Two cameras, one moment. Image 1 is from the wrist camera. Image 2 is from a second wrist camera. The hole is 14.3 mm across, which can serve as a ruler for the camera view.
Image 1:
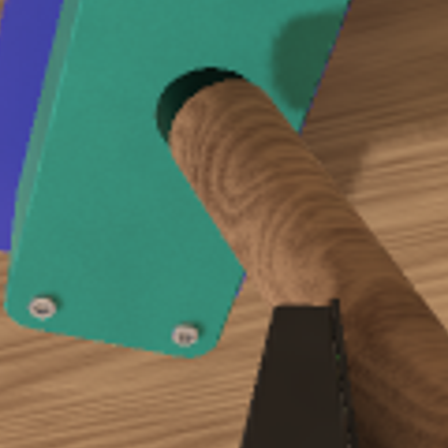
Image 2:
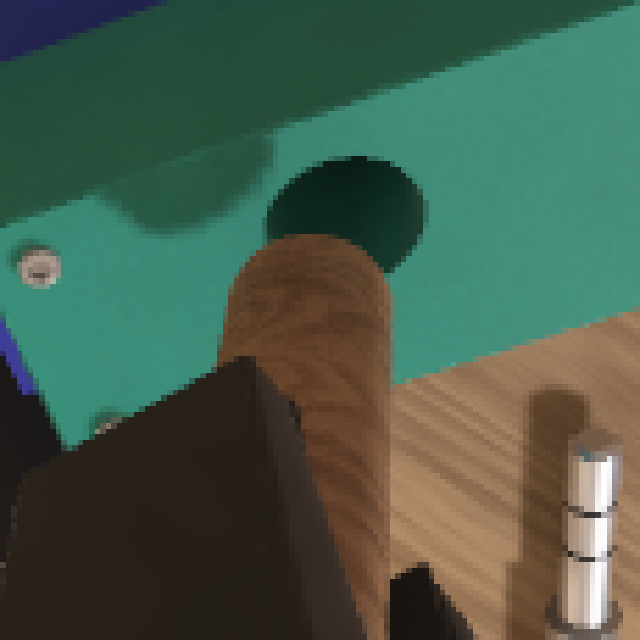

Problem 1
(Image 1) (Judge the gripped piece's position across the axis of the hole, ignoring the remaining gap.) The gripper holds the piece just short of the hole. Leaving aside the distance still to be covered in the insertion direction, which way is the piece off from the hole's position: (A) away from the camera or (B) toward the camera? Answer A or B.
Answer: B
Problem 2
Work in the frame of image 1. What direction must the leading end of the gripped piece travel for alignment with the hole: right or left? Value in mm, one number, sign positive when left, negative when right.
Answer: 1.5
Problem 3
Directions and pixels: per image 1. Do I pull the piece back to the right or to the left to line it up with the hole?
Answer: left
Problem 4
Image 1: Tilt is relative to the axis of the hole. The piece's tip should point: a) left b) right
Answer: b
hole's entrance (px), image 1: (209, 114)
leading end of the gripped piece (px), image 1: (222, 129)
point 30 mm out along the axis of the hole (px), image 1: (216, 258)
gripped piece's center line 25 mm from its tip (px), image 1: (304, 247)
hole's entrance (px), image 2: (344, 224)
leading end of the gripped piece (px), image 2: (309, 311)
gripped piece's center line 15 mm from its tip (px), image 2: (302, 376)
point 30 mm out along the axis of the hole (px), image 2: (403, 441)
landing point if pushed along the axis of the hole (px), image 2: (292, 242)
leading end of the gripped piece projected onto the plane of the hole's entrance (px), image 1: (219, 84)
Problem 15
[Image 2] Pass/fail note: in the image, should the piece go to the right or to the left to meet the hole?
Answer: To the right
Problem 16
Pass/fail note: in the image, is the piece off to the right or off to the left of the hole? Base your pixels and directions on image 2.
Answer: Off to the left
